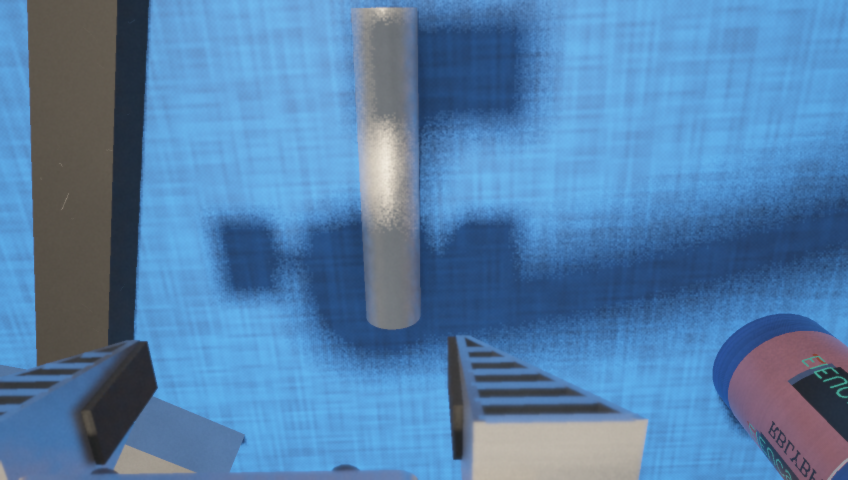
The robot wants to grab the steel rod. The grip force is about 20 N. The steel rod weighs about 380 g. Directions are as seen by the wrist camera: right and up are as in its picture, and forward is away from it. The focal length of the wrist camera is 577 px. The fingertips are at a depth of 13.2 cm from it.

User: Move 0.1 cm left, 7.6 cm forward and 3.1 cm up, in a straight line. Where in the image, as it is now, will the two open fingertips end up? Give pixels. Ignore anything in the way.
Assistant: [251, 233] and [437, 230]

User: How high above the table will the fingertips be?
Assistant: 3.1 cm

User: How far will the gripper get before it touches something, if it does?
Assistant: All the way

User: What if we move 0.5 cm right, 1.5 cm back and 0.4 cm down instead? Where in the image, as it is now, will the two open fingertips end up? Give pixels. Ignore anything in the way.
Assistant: [143, 401] and [476, 396]

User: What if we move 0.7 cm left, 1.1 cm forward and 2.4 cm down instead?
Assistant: [144, 451] and [415, 447]

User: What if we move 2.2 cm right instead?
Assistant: [248, 364] and [542, 359]

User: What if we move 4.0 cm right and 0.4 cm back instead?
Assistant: [324, 368] and [628, 364]
